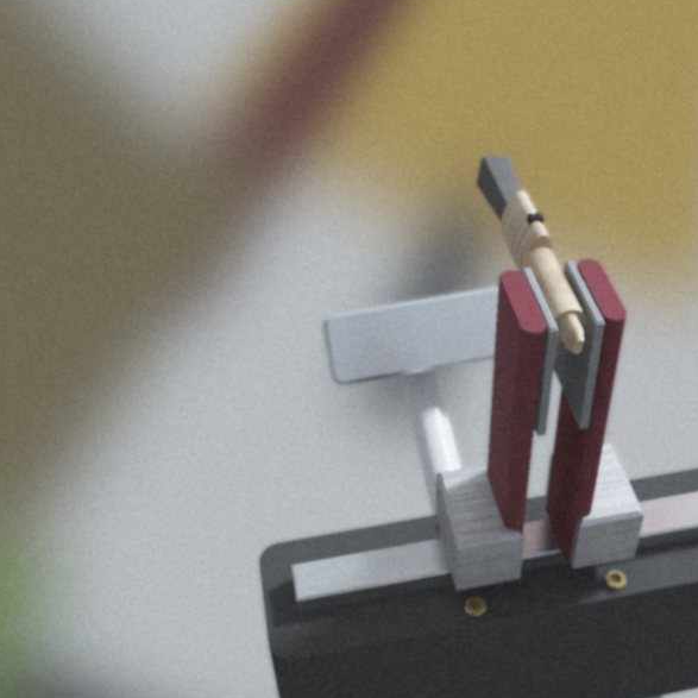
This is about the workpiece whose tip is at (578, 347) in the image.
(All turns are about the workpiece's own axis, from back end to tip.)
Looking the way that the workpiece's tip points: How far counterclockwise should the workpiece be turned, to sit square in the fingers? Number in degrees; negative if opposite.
-9
